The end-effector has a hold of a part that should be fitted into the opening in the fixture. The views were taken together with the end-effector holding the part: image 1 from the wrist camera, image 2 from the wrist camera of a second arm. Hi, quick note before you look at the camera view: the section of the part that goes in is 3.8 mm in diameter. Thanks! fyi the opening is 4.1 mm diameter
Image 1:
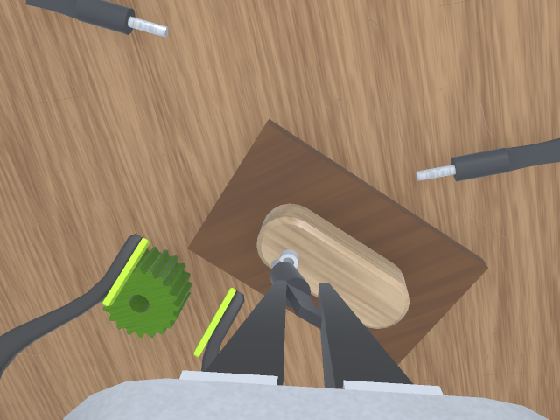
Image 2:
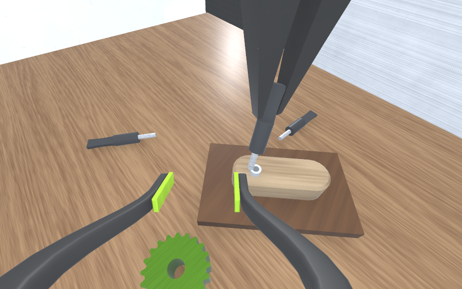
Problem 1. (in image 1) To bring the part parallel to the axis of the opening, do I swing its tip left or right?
right
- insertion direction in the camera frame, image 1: [0.11, -0.35, 0.93]
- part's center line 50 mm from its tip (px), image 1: (309, 314)
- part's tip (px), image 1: (276, 264)
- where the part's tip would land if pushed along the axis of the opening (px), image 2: (249, 170)

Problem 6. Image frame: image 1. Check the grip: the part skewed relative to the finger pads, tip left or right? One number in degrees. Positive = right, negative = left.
-12

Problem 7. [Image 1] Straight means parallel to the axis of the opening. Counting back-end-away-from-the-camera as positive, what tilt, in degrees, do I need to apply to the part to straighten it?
15 degrees

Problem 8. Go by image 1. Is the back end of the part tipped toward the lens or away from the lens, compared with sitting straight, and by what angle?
Toward the lens, 15°
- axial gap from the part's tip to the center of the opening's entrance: 2.8 mm
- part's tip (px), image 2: (250, 168)
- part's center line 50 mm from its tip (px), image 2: (275, 89)
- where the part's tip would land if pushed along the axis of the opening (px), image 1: (277, 260)
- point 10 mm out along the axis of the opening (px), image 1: (285, 275)
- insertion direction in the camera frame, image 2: [-0.05, 0.63, 0.78]
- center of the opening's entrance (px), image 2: (255, 168)
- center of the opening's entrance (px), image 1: (288, 262)

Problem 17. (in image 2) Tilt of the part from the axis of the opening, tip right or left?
left

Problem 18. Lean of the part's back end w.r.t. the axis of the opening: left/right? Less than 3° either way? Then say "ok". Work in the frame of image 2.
right

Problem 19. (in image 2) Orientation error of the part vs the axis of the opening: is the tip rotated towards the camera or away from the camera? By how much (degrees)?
towards, 20°

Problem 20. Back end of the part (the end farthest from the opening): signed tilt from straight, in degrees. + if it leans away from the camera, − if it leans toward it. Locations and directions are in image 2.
20°
